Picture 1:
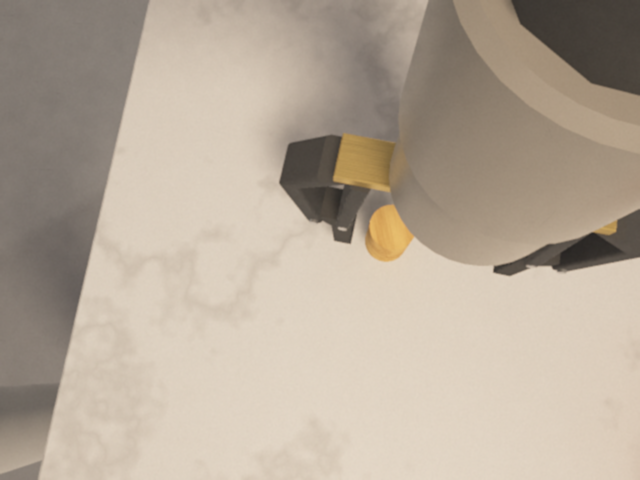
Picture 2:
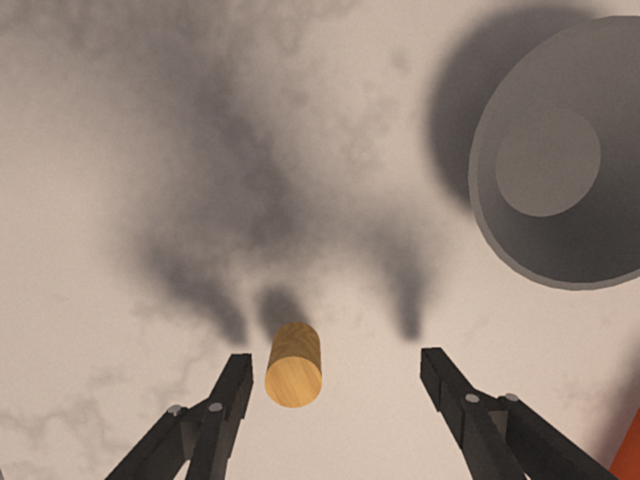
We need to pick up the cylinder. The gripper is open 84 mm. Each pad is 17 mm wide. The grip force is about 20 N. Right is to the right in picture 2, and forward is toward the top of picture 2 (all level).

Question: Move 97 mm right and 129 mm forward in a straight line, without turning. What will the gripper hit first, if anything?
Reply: The cylinder
